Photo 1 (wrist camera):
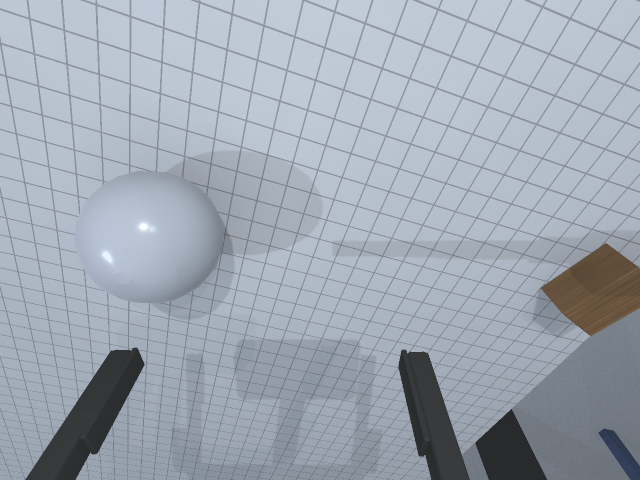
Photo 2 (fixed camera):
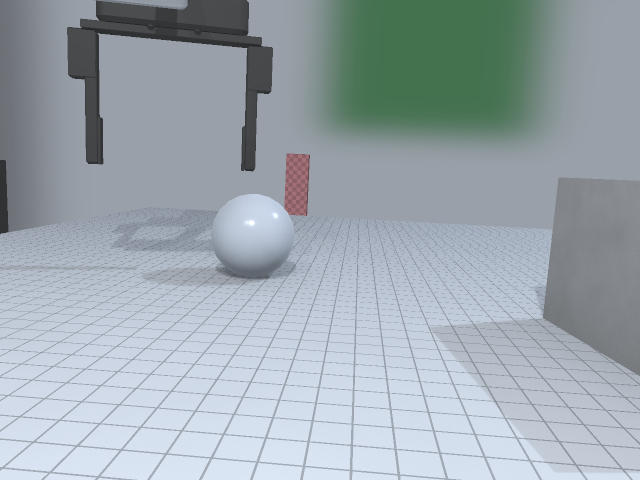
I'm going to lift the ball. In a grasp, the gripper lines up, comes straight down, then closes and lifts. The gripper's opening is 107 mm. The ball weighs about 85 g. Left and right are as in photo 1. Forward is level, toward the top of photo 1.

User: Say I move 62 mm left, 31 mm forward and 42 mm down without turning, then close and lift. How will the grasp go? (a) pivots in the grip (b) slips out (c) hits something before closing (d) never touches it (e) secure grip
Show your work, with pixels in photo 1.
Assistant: Open fingertips: (33, 238) and (259, 239)
Their height above the table: 40 mm
Way in: clear.
The fingers overlap it by 25 mm from their tips.
Width at the pads: 62 mm
Once gripped, the pads press on it about 10° from head-on.
Weight: about 85 g
Center of mass: (155, 237), 4 mm horizontally from the middle of where it's gripped
The pads can hold that.
Answer: e

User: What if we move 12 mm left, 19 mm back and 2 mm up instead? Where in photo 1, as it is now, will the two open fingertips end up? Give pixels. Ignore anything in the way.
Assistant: (125, 387) and (367, 389)

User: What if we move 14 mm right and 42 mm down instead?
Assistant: (205, 289) and (410, 290)
